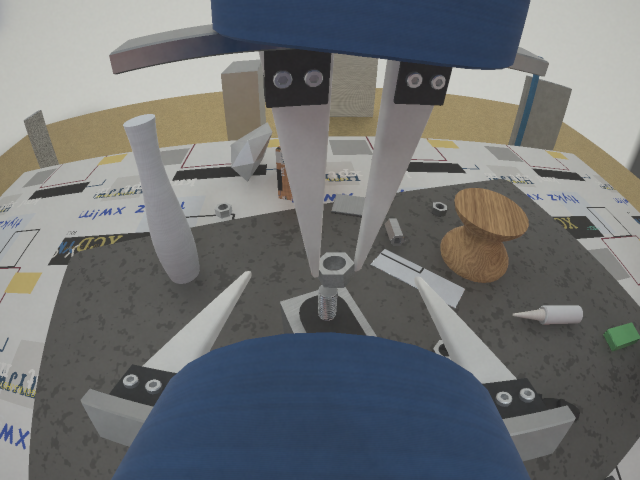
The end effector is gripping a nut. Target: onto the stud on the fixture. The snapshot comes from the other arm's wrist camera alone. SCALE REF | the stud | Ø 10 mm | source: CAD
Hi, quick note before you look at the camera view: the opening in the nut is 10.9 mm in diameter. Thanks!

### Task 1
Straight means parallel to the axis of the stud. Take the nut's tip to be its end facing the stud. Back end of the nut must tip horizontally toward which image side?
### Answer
Right

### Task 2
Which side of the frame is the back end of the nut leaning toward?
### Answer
Left

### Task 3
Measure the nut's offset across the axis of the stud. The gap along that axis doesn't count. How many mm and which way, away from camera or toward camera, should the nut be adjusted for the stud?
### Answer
1.2 mm toward the camera.

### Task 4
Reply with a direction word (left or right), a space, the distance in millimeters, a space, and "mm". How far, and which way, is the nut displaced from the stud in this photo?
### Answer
right 3.1 mm

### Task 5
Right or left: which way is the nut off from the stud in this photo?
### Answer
It's off to the right.

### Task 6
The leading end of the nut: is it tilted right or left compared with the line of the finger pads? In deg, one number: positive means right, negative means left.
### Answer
5

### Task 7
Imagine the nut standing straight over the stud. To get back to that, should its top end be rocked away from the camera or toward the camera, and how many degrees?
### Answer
Toward the camera, 5 degrees.

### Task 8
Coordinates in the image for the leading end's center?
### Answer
(335, 276)

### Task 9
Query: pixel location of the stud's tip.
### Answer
(328, 289)

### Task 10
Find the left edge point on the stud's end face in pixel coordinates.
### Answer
(318, 289)

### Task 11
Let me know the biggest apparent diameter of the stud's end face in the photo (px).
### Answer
19

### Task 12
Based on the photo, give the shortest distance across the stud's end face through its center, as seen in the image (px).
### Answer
15

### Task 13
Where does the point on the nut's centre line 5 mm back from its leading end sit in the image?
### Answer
(334, 268)

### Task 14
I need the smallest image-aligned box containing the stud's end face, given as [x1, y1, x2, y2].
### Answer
[318, 282, 337, 297]

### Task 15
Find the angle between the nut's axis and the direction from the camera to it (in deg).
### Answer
48

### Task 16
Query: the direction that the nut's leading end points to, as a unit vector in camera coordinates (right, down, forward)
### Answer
[0.08, 0.81, 0.58]

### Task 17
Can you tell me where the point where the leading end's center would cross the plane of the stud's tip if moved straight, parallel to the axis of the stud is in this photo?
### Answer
(334, 288)
